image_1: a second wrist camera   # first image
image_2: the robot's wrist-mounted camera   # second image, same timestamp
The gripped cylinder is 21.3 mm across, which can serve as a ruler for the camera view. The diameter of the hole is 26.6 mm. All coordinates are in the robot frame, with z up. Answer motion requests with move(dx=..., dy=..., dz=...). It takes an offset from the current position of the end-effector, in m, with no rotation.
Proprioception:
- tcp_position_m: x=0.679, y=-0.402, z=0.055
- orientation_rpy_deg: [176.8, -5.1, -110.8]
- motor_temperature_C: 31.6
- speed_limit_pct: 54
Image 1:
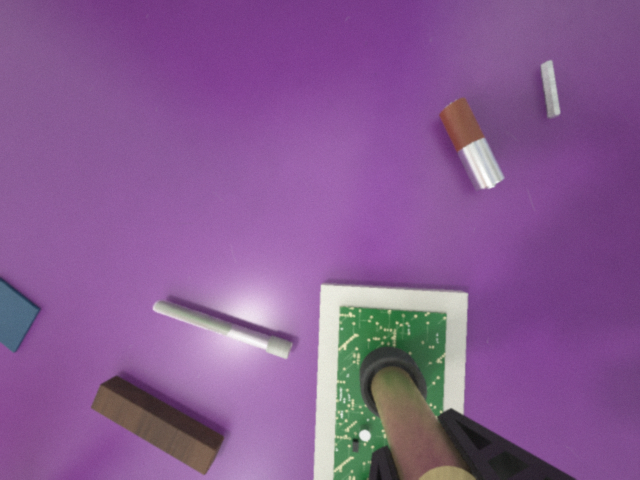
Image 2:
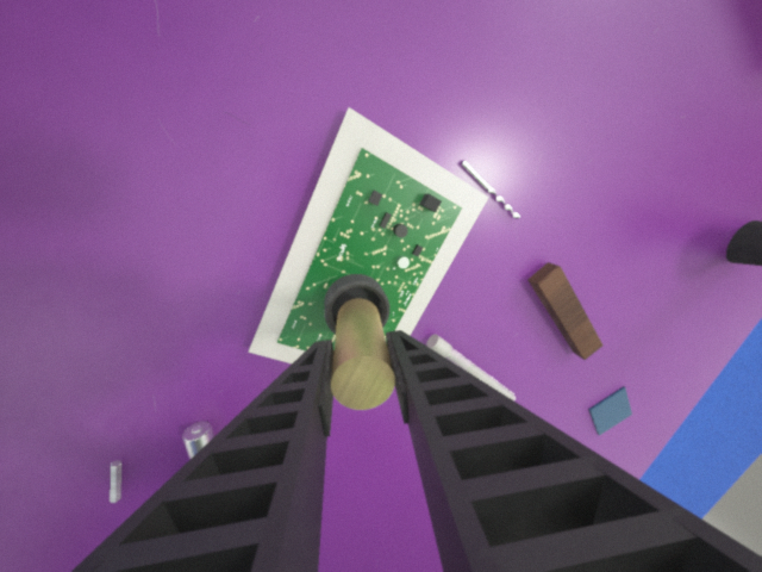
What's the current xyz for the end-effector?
x=0.679, y=-0.402, z=0.055

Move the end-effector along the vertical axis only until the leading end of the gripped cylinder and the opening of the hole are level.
move(dx=0.000, dy=0.000, dz=-0.001)
